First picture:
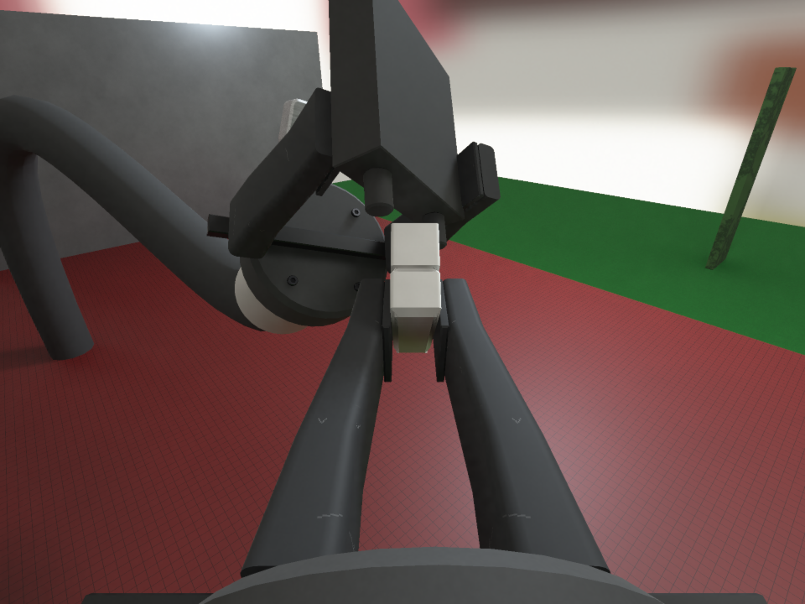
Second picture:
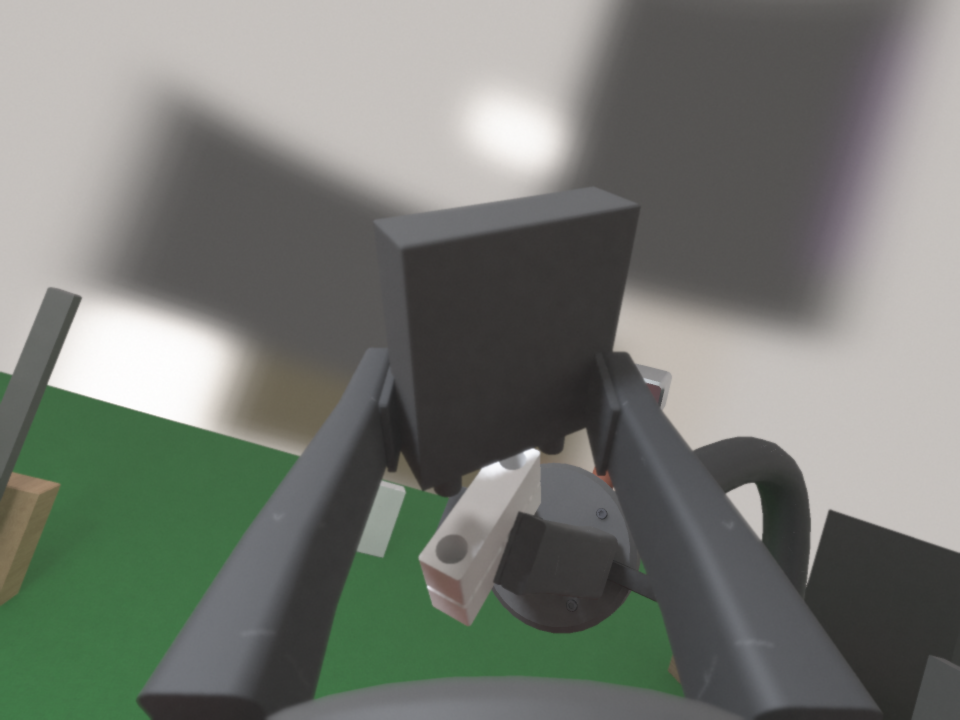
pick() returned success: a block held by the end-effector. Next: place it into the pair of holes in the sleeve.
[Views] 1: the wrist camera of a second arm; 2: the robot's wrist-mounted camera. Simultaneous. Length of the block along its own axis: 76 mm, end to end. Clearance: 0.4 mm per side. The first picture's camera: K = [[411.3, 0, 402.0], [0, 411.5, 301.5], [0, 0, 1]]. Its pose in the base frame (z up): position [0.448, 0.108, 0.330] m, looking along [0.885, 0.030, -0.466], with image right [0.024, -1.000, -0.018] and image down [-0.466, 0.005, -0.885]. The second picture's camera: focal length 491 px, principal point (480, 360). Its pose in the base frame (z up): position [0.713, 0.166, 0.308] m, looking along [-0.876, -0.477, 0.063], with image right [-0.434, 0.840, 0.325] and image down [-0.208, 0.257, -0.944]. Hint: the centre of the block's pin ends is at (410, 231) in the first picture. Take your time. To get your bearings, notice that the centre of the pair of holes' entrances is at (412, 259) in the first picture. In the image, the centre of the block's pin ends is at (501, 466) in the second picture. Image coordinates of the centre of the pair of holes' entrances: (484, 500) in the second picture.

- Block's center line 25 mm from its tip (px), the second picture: (504, 401)
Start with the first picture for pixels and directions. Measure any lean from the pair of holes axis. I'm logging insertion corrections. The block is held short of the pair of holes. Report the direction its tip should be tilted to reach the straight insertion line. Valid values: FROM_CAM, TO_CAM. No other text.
TO_CAM
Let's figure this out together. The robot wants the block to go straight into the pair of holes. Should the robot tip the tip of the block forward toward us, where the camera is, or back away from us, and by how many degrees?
Forward toward us, 5 degrees.
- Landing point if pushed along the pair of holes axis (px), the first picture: (410, 247)
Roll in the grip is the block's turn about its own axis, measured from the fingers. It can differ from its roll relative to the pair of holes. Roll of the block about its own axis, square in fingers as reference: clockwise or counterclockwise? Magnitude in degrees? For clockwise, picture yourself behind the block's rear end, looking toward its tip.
Counterclockwise, 29 degrees
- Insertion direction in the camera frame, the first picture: [0.00, 0.94, -0.33]
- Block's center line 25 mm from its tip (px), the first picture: (405, 161)
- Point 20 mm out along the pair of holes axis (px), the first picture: (412, 208)
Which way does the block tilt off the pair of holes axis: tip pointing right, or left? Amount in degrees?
Right, 3 degrees
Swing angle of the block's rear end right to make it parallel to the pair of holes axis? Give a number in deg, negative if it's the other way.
3
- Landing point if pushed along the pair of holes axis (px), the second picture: (502, 478)
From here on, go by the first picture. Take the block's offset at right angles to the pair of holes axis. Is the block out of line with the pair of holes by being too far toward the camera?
Yes
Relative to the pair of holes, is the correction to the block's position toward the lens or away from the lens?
Away from the lens
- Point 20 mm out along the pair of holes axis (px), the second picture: (478, 453)
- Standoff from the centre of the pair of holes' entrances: 6 mm
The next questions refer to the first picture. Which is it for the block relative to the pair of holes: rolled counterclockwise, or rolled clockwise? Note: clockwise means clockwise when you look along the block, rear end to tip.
Clockwise
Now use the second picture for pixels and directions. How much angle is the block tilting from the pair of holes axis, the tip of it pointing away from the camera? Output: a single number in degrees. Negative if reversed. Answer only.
-2
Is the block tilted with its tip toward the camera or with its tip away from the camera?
It's tilted 2° with its tip toward the camera.
